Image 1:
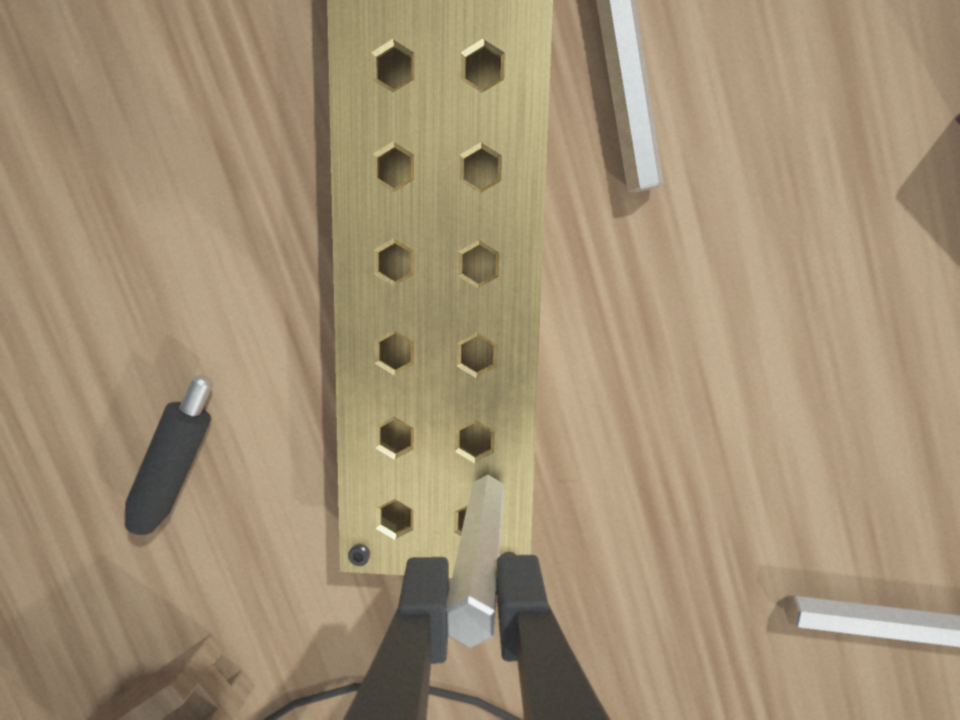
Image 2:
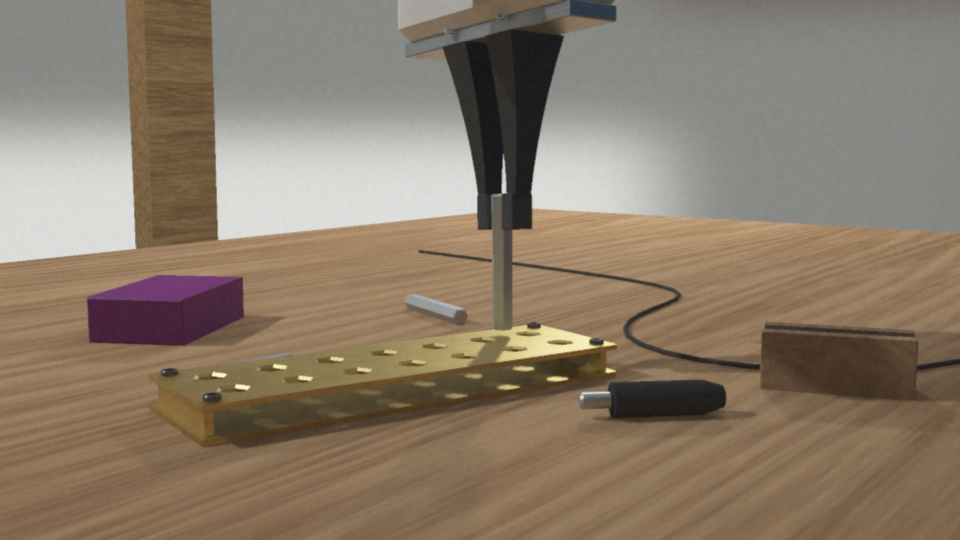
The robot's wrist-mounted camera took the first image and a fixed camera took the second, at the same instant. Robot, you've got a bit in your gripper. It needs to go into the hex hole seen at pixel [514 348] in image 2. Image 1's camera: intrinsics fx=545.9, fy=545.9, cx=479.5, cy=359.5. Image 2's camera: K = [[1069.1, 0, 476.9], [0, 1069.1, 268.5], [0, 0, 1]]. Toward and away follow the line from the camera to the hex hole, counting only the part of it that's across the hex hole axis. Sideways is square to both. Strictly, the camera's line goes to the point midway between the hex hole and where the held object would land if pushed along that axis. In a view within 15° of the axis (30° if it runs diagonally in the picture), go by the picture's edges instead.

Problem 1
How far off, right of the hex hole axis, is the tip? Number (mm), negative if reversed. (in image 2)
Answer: -5

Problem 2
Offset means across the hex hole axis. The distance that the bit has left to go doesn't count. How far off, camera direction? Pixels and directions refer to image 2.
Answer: 27 mm too far from the camera.

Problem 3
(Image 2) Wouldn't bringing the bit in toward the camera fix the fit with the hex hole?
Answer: Yes

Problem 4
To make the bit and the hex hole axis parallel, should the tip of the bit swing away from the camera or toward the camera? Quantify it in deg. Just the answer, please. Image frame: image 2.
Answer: Toward, 1°

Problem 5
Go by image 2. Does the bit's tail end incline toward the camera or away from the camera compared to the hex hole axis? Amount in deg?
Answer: Toward, 1°

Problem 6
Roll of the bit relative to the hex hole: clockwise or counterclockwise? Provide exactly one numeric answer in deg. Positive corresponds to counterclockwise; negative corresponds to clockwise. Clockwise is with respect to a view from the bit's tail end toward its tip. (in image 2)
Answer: 2

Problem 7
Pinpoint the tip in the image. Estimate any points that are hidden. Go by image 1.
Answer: [487, 490]

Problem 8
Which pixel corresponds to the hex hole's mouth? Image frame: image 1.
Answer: [394, 438]

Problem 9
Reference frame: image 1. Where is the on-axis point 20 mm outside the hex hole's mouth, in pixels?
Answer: [374, 465]

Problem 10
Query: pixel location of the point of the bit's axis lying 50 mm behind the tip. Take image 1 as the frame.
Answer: [471, 610]

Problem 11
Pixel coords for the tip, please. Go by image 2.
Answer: [502, 328]

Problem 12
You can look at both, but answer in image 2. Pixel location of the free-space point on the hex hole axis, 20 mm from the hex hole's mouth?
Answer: [514, 296]

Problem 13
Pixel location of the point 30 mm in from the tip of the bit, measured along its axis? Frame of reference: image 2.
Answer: [502, 254]

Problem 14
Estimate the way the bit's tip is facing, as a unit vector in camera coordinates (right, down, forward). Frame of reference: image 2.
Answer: [0.01, 0.99, 0.14]

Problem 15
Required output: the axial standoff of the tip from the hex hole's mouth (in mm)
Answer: 2 mm

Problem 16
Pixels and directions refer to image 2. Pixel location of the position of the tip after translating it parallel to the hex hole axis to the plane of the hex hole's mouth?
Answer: [502, 335]

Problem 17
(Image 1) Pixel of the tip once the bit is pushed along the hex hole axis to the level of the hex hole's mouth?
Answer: [488, 486]
